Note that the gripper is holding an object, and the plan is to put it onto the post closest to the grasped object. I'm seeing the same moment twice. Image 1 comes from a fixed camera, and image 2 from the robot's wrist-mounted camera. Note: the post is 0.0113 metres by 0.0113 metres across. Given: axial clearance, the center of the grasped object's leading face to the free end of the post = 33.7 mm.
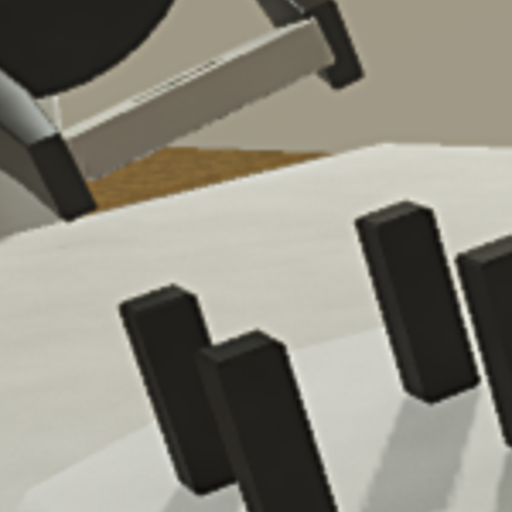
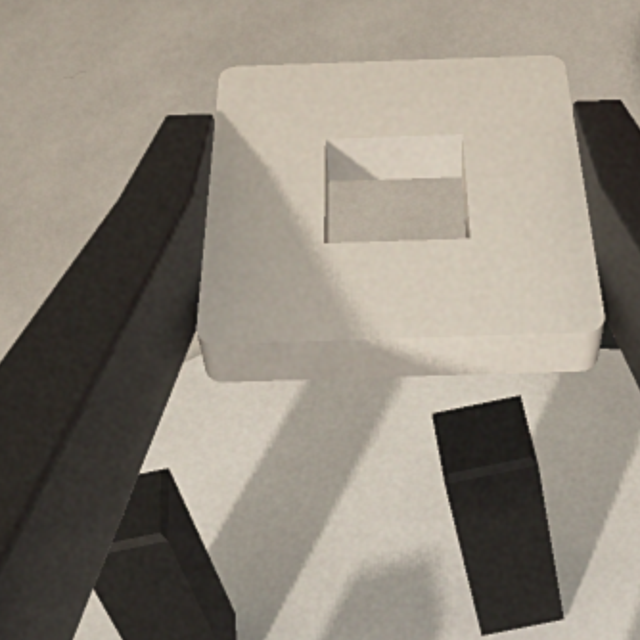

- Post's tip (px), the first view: [237, 344]
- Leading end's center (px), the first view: [198, 122]
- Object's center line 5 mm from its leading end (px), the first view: [182, 90]
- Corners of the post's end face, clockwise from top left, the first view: [198, 350], [256, 328], [277, 339], [217, 362]
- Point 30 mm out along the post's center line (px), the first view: [175, 155]
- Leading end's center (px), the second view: [396, 229]
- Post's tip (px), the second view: [482, 434]
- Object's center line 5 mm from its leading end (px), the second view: [395, 197]
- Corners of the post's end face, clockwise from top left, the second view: [437, 412], [514, 396], [530, 457], [449, 473]
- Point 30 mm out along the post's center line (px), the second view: [445, 253]
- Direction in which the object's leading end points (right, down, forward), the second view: [0.03, 0.64, 0.77]
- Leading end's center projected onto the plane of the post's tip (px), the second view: [444, 434]
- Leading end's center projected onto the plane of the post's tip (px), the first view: [267, 336]

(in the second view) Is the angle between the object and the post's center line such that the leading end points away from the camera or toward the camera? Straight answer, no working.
Away

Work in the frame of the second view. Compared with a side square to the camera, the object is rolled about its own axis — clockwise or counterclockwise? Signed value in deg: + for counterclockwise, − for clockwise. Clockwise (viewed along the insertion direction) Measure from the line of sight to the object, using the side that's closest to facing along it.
0.0

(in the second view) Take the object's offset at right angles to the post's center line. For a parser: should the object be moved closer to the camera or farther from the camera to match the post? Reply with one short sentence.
It should be moved closer to the camera.

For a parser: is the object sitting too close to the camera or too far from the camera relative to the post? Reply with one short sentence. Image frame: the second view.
It is too far from the camera.

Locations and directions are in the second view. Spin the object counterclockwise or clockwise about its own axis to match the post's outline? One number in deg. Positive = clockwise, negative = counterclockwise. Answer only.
-6.2

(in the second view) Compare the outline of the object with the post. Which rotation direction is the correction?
Counterclockwise

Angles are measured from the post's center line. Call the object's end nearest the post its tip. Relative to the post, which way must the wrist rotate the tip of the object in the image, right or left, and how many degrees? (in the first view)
Left, 9.6 degrees

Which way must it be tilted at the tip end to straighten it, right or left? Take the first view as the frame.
left

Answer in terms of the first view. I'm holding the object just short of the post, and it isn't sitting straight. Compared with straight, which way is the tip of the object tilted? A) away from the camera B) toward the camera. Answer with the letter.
B

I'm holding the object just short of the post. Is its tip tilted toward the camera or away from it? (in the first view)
Toward the camera.
